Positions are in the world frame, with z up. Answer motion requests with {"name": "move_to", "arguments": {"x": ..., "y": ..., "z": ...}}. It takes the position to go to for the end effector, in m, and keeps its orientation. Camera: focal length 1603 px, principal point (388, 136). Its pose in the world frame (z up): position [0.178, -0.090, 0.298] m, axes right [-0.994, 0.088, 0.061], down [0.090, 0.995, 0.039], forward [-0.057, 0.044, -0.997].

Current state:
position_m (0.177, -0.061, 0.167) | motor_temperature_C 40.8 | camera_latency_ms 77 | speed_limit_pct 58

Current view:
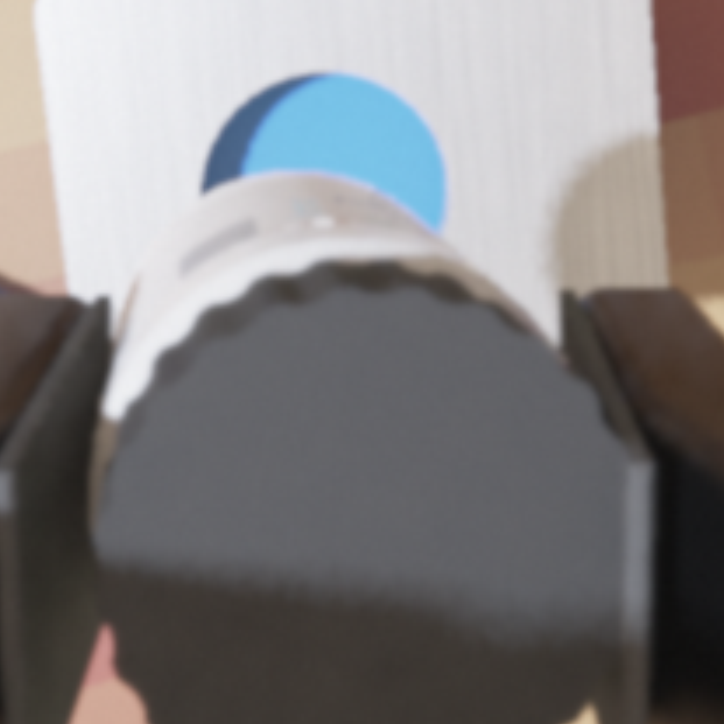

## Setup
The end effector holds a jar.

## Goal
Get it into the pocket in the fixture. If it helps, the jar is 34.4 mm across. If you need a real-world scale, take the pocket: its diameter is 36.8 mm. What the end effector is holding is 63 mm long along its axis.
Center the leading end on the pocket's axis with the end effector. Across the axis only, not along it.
{"name": "move_to", "arguments": {"x": 0.171, "y": -0.061, "z": 0.167}}

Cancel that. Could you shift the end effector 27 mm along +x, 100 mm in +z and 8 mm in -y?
{"name": "move_to", "arguments": {"x": 0.204, "y": -0.069, "z": 0.267}}
